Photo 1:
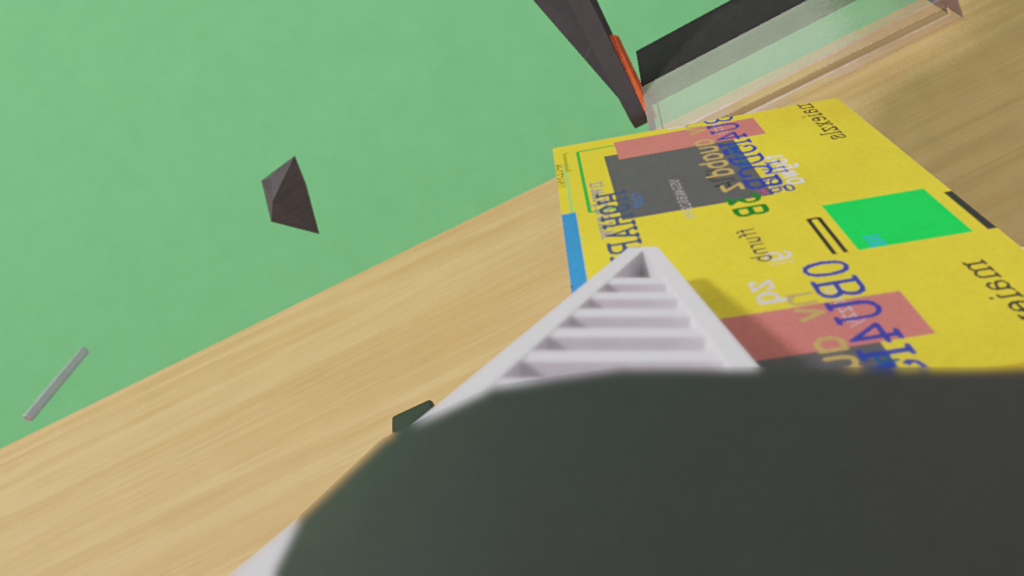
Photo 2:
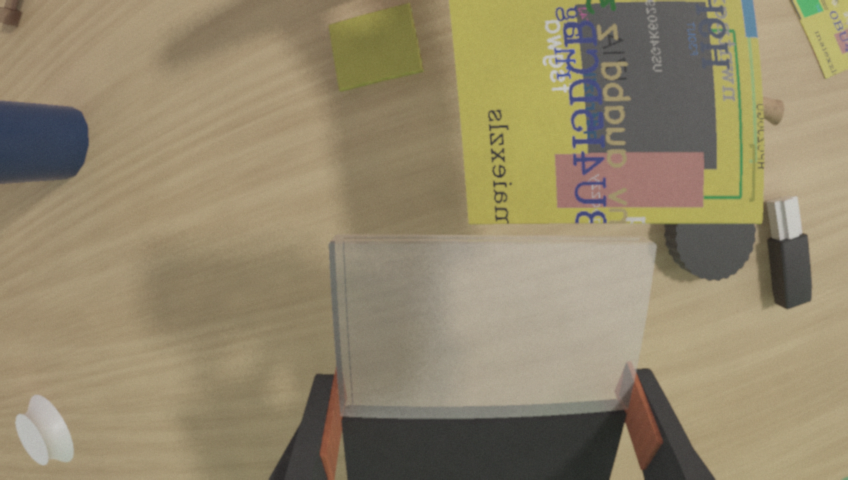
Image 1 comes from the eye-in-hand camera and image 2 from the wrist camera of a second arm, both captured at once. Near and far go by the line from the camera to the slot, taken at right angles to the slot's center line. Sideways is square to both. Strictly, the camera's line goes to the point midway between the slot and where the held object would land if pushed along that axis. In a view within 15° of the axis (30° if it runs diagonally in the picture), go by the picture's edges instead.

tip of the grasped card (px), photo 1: (692, 125)
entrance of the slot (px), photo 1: (799, 84)
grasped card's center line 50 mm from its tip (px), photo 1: (761, 236)
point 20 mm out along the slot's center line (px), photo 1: (825, 120)
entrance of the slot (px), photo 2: (499, 238)
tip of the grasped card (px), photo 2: (617, 223)
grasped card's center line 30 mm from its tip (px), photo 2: (608, 48)
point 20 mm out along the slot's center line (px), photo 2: (502, 122)
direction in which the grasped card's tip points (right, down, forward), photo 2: [0.09, 0.97, 0.24]
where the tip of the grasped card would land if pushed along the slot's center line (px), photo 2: (615, 243)
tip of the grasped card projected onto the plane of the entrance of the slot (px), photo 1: (690, 118)
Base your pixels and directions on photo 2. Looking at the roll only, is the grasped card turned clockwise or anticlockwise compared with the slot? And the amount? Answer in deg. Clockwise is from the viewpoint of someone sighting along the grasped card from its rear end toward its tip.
clockwise, 20°
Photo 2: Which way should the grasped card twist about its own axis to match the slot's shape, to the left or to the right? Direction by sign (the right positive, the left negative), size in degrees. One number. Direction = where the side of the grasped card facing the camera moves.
20
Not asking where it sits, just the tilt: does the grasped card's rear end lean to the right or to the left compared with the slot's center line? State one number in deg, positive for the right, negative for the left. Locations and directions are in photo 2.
-5
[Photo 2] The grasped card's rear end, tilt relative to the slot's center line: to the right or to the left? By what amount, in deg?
left, 5°
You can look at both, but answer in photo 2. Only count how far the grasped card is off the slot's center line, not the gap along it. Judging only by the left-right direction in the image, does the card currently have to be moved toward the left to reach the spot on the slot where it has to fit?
Yes
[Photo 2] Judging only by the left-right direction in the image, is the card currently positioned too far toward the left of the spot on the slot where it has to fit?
No
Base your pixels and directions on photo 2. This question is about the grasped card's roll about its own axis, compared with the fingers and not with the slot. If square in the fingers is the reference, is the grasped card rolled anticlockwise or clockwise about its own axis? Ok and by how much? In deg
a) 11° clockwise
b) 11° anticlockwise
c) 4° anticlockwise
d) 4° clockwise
b
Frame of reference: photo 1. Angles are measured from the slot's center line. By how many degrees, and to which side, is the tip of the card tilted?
5° to the left
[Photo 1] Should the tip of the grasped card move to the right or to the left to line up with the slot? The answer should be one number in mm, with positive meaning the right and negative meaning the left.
20.5
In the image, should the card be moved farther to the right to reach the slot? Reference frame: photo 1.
Yes
